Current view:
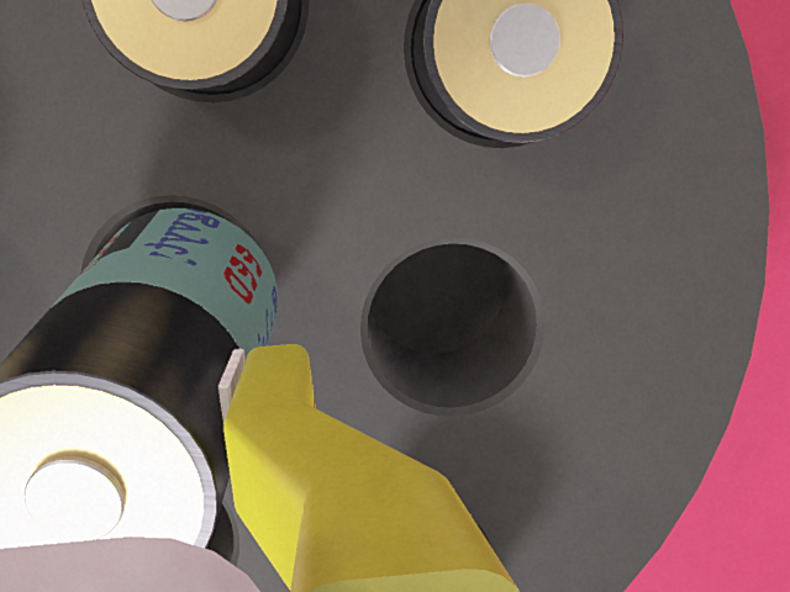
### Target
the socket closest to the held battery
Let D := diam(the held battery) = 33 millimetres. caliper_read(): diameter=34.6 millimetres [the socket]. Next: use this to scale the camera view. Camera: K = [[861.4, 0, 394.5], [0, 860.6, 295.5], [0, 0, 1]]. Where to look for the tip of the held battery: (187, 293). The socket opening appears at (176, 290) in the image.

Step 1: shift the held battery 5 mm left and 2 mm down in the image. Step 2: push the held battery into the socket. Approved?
Not yet. Swing the held battery's tail end 10.0° up in the image, pivoting on its tip. Then make that move, and push it straight in.
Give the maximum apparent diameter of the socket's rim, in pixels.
179
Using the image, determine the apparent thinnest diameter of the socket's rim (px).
168
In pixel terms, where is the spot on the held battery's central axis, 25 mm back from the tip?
(153, 356)
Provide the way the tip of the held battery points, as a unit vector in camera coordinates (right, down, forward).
[-0.01, -0.39, 0.92]
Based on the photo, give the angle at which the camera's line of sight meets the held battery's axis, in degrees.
26.3
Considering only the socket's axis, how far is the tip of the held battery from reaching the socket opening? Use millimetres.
12 mm
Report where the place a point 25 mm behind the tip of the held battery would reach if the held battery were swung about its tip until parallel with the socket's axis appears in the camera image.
(156, 330)
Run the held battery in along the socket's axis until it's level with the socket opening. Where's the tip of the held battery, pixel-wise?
(199, 280)
